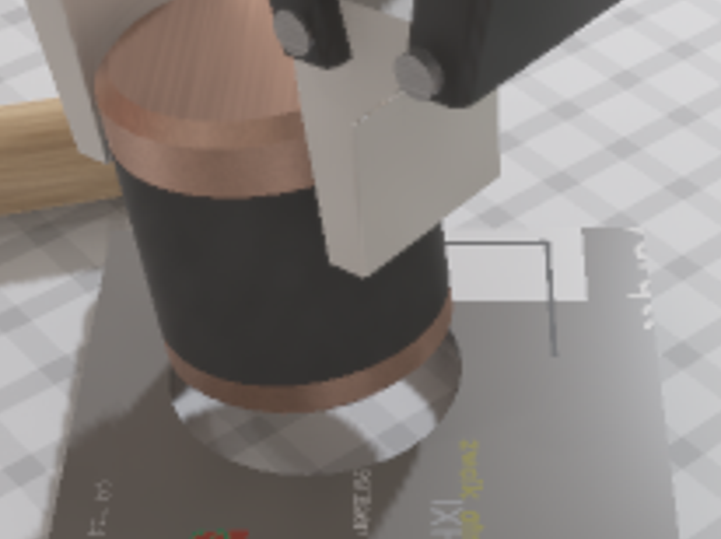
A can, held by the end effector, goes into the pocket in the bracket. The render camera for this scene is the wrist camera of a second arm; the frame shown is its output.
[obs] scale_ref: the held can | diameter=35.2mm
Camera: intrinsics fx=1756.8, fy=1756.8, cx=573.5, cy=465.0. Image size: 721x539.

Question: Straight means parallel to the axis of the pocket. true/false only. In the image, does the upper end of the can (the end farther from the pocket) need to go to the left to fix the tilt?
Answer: false
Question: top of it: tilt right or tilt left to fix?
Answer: right
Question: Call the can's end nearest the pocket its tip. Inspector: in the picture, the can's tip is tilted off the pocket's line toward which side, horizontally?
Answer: Right
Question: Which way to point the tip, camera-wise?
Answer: Away from the camera.
